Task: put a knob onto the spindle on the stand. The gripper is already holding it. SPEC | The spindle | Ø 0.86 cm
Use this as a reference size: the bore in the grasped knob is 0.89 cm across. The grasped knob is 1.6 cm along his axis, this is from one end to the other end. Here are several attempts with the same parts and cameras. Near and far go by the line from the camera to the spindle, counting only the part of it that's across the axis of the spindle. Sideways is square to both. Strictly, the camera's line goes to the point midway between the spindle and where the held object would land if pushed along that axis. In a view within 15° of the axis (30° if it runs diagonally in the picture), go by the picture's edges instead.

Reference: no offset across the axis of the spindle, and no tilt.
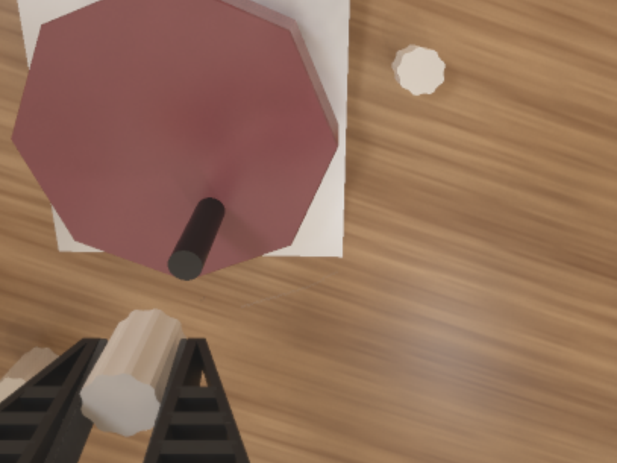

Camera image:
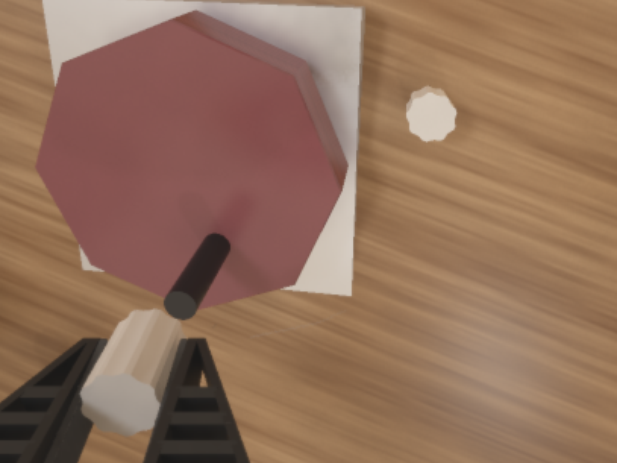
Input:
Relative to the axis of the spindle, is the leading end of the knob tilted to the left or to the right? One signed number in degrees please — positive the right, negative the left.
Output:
-6

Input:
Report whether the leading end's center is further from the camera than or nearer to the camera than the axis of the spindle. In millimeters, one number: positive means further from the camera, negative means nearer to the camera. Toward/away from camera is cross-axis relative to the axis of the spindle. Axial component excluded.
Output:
-11.8

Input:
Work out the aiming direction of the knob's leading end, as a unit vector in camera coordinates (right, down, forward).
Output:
[0.00, -0.31, 0.95]

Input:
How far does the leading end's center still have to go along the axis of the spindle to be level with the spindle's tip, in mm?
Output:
22.4 mm

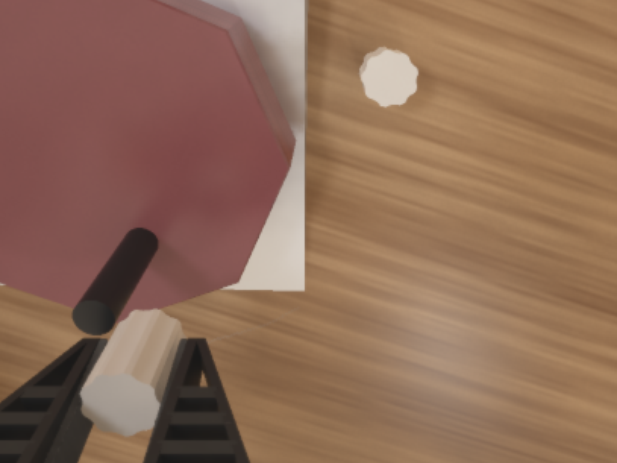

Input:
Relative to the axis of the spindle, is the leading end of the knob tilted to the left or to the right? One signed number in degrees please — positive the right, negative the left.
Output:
0

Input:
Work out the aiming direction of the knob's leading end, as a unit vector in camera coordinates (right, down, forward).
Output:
[0.00, -0.31, 0.95]

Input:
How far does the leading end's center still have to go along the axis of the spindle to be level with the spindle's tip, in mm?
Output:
0.2 mm

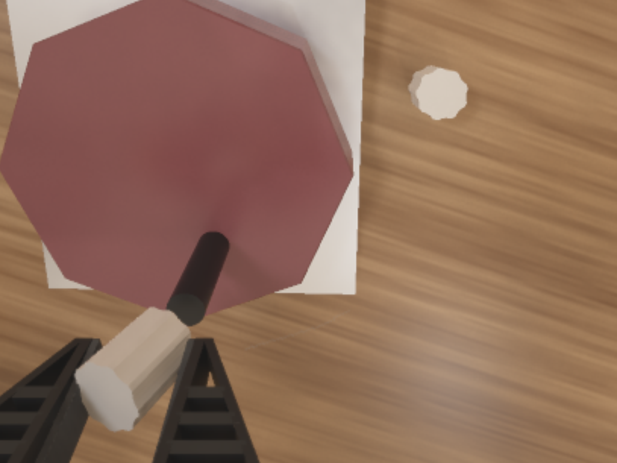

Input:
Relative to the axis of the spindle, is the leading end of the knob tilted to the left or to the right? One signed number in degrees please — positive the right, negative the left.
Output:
+19

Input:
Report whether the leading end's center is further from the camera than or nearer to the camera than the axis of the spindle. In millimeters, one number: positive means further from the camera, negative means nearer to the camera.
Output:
-0.4

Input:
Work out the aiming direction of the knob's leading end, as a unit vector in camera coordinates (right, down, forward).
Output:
[0.36, -0.25, 0.90]

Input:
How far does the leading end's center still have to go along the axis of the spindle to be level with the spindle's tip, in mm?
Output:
9.7 mm

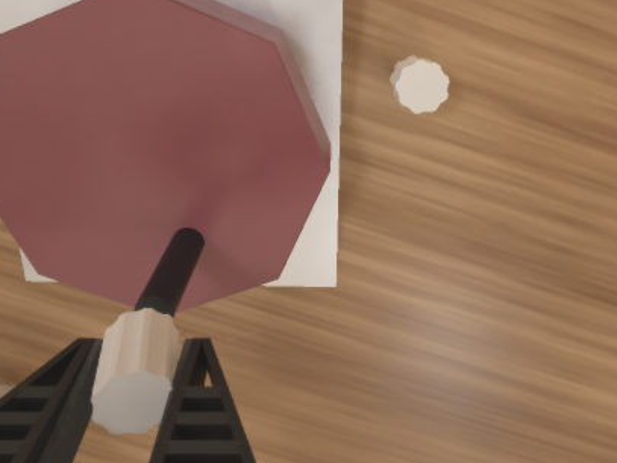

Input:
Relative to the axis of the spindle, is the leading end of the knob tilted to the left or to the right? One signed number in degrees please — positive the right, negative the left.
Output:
-14

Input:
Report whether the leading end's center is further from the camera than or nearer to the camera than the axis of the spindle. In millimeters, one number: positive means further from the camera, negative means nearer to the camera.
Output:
-0.1

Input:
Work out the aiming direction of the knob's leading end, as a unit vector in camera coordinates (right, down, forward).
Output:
[-0.26, -0.31, 0.91]

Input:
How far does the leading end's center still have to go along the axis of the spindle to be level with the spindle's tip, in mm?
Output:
7.3 mm

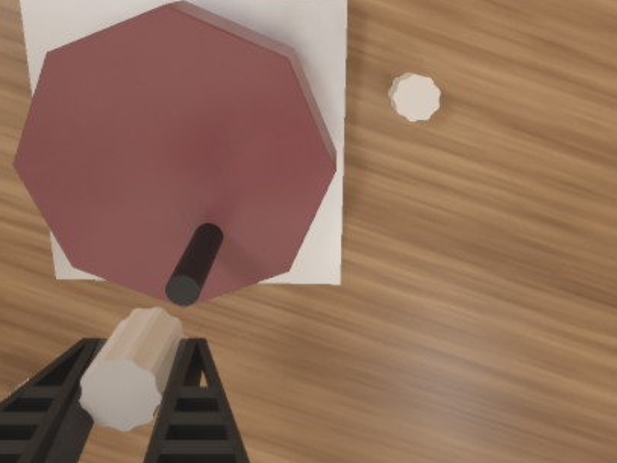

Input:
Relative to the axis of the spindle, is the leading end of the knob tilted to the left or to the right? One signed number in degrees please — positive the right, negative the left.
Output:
+2

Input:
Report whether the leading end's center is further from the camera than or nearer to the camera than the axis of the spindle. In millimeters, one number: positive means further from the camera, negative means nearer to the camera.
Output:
-4.1

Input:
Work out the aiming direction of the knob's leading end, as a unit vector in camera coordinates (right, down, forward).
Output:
[0.00, -0.17, 0.98]

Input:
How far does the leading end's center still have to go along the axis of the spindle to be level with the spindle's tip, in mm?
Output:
22.2 mm

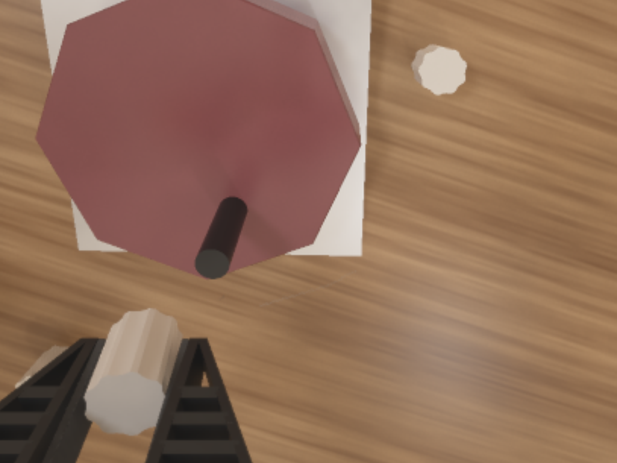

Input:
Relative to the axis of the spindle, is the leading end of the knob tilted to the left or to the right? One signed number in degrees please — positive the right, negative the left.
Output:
-7

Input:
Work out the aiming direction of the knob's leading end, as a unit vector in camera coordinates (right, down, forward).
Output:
[-0.13, -0.31, 0.94]

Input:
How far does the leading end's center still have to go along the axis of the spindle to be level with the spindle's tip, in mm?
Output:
24.3 mm

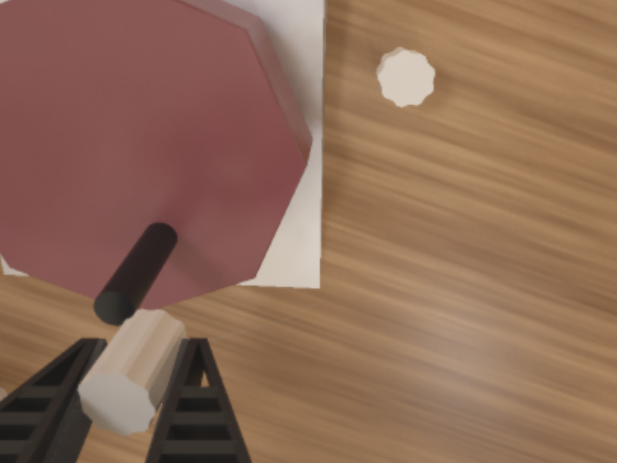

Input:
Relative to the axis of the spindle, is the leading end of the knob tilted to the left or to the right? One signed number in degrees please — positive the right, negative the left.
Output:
+4

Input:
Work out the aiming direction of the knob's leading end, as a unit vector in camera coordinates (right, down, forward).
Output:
[0.11, -0.31, 0.94]

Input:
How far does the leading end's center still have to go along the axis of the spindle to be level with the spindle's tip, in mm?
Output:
2.8 mm
